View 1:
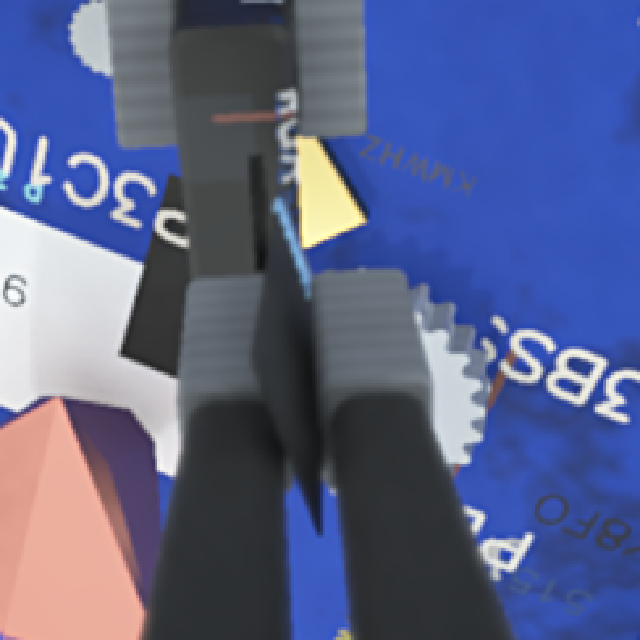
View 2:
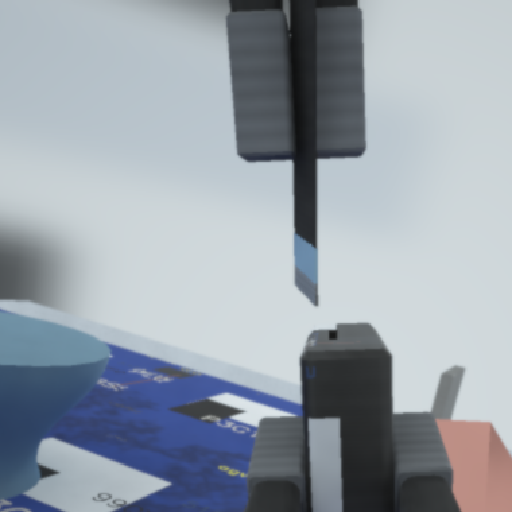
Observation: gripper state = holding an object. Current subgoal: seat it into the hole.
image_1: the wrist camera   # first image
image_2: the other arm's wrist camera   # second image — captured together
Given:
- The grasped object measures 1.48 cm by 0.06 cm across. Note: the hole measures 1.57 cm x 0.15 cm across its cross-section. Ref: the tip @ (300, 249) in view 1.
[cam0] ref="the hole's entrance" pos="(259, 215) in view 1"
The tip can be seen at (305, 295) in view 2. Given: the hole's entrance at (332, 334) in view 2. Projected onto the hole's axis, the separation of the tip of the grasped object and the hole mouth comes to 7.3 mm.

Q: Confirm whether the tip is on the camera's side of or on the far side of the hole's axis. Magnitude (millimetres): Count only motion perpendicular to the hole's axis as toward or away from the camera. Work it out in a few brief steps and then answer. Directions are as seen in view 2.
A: View 2: tip at (305, 295), hole at (332, 334)
View 1: tip at (300, 249), hole at (259, 215)
Let g be the gap along the axis, d the offset away from view 2's camera, and s the offset to the right in view 2
s ≈ -4.6 mm
In view 2 it looks 7.4 mm out along the axis: 0.99 g + 0.11 d = 7.4
In view 1 it looks 3.9 mm out along the axis: 0.46 g + 0.88 d + 0.07 s = 3.9
Solving: g = 7.4 mm, d = 0.9 mm
Final answer: far side, 0.9 mm
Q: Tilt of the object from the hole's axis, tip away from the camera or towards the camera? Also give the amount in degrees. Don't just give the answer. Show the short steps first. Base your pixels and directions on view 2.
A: If it were straight, the object would be seen about 88° from end-on
It's seen about 74° from end-on
Its back end leans 88 - 74 = 14° towards the camera, so its tip points away from the camera
Final answer: away, 14°
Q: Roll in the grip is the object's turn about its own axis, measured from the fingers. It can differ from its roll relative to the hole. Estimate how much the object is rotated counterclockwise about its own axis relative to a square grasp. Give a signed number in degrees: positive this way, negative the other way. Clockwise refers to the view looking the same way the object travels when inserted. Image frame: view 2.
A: 17
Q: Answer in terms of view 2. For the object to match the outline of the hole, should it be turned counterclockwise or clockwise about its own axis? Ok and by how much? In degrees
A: clockwise, 17°
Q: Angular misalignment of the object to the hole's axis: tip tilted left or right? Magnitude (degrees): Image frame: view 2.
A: left, 2°
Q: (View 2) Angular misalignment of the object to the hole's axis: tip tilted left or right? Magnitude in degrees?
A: left, 2°
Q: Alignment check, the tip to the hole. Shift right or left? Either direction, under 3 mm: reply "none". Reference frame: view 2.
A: right
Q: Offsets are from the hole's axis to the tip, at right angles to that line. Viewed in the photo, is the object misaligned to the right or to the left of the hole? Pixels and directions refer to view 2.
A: Left
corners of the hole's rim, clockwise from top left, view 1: (249, 156), (262, 156), (269, 271), (257, 272)
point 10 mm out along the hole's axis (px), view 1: (259, 257)
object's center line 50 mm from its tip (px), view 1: (288, 431)
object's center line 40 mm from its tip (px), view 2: (302, 43)
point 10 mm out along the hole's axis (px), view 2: (330, 279)
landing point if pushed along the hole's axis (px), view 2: (307, 335)
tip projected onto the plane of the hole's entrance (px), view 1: (298, 219)
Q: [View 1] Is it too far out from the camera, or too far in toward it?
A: Too far out from the camera, 0.7 mm.
